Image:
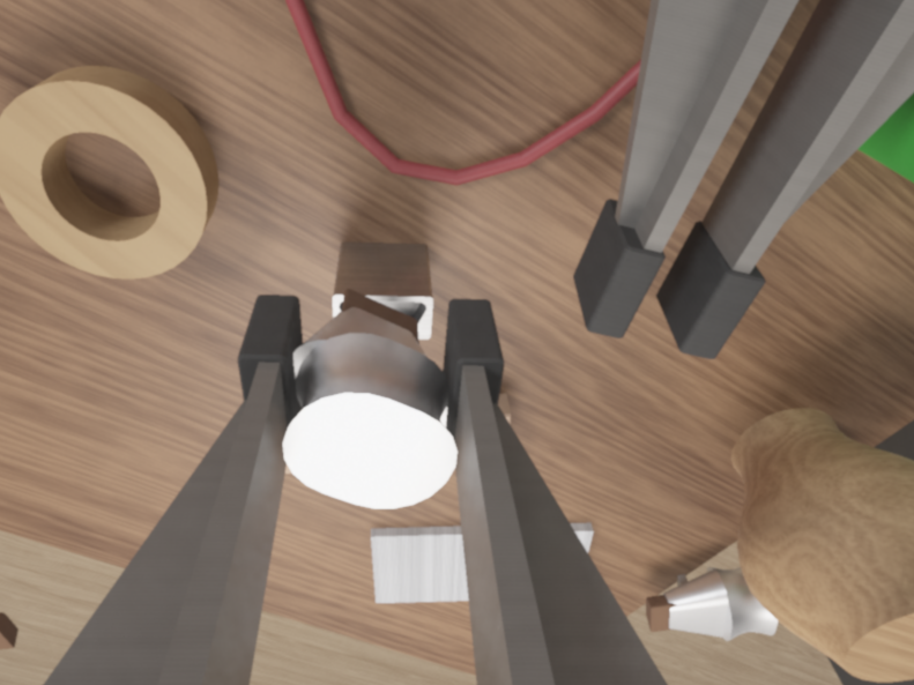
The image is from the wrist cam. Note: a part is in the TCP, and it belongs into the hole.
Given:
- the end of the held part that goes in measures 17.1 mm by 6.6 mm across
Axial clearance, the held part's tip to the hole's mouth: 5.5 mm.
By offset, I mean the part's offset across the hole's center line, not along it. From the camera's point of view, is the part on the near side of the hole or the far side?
The near side.
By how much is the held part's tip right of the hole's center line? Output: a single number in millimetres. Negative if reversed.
-1
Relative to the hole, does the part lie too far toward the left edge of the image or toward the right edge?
It lies too far toward the left edge.
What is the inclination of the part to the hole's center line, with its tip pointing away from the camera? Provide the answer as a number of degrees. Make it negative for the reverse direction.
0
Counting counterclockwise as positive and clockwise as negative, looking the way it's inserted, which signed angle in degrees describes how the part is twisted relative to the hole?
-27°
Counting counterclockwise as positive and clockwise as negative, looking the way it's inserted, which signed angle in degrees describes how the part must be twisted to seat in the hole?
27°
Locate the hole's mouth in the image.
x=382, y=317
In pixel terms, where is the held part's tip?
x=375, y=314
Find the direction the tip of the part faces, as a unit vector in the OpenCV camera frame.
[-0.03, -0.61, 0.79]
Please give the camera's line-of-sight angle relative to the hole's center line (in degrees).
33
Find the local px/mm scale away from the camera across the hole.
3.8
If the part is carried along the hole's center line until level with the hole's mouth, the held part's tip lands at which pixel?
x=376, y=301
